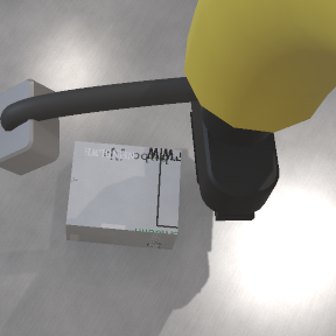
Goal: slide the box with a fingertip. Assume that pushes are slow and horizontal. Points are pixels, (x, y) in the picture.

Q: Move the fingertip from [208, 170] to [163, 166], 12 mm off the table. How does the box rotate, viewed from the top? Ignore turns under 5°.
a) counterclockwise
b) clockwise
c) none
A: a
